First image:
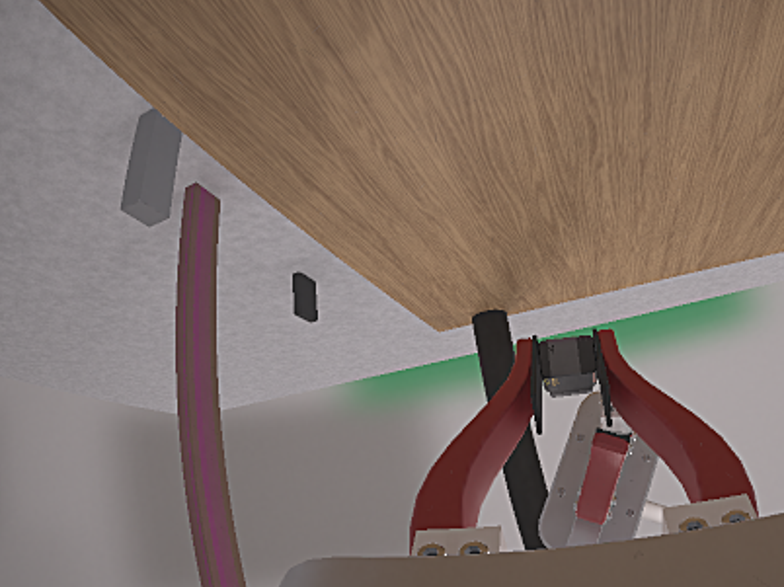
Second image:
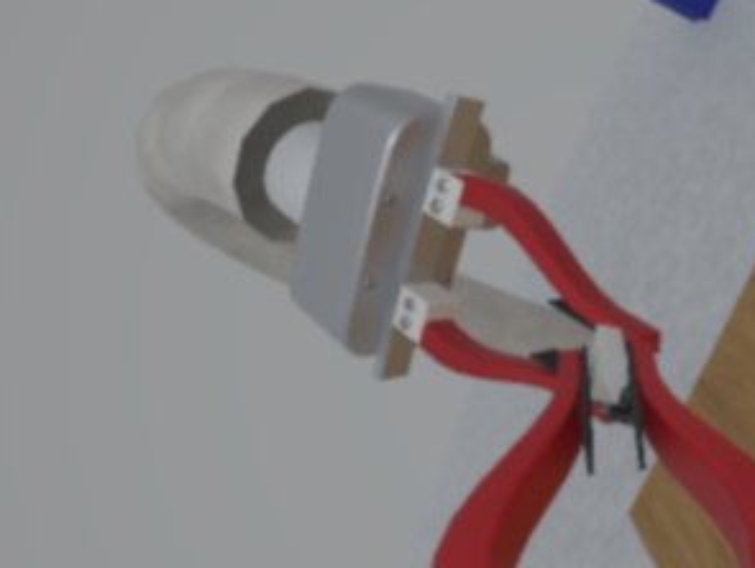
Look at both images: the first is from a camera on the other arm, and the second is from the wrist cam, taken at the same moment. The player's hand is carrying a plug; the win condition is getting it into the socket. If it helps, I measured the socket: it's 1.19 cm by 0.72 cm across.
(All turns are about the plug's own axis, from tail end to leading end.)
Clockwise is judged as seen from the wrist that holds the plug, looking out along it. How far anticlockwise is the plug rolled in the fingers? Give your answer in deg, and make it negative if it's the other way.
-19

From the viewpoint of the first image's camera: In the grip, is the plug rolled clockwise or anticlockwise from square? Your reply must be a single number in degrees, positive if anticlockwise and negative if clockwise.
19
